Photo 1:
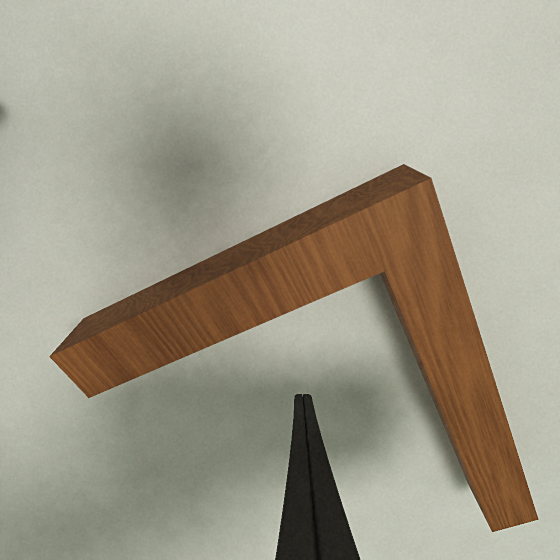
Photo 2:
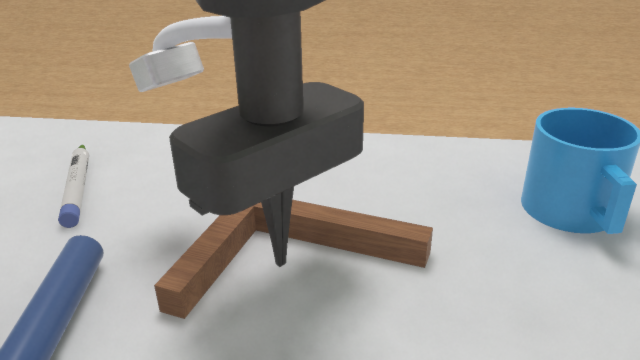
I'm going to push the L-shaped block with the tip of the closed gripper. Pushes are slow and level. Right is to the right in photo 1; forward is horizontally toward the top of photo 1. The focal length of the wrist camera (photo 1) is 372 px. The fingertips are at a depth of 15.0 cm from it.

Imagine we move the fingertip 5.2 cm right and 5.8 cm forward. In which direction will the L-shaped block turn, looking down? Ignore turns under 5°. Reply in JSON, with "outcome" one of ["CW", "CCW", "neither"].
{"outcome": "neither"}

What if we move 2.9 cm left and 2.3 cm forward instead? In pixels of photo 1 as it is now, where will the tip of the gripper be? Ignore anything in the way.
(227, 352)

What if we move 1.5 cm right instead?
(340, 397)
